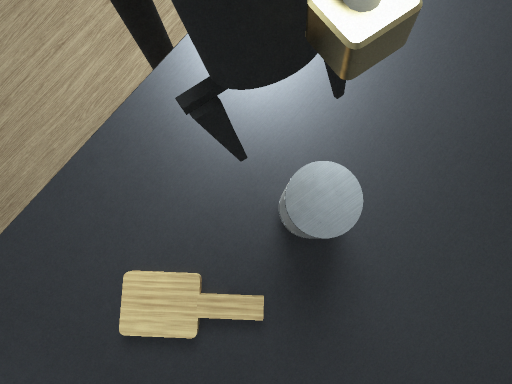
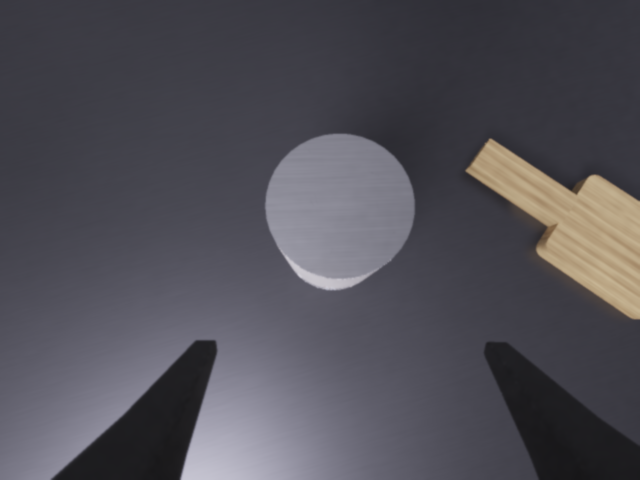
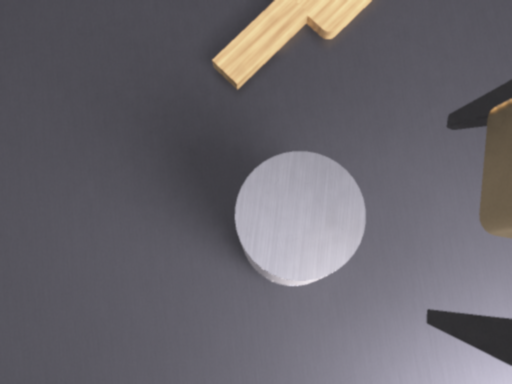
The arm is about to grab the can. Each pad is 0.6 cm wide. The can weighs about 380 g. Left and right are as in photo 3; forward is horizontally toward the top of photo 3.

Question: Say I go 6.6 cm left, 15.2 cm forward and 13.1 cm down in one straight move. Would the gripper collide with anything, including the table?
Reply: Yes
